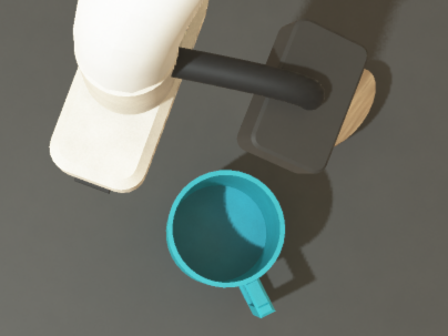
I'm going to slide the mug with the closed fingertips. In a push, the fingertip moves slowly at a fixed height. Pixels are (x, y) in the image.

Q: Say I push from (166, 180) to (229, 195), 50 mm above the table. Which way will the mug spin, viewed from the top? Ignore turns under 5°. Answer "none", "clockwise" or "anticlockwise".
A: clockwise
